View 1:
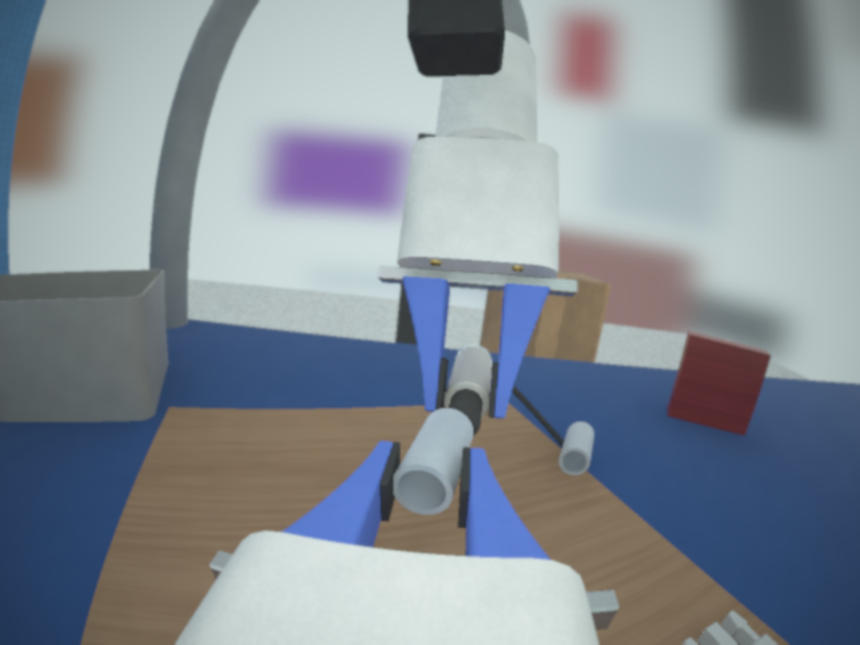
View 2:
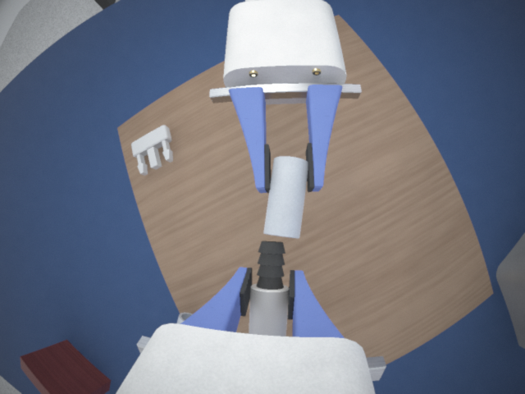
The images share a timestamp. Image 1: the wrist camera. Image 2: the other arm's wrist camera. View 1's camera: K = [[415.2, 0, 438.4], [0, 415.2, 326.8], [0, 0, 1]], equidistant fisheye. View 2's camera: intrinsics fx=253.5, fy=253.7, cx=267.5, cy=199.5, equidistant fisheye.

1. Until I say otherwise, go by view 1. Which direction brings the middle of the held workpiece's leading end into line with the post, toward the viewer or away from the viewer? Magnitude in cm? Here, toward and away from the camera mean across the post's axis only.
0.0 cm

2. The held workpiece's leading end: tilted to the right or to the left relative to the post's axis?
Right
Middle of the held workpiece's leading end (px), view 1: (448, 430)
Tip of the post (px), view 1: (461, 429)
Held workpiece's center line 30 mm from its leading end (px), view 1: (429, 473)
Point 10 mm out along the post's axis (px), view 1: (459, 442)
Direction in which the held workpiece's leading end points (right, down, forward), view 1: [0.22, -0.24, 0.95]
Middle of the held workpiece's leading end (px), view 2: (281, 236)
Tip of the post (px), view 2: (272, 241)
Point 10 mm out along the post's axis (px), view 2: (273, 222)
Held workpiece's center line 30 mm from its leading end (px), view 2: (289, 179)
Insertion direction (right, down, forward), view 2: [-0.05, 0.99, -0.12]
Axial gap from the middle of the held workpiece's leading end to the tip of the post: 0.3 cm
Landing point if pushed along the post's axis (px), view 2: (281, 242)
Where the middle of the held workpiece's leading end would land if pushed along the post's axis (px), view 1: (449, 426)
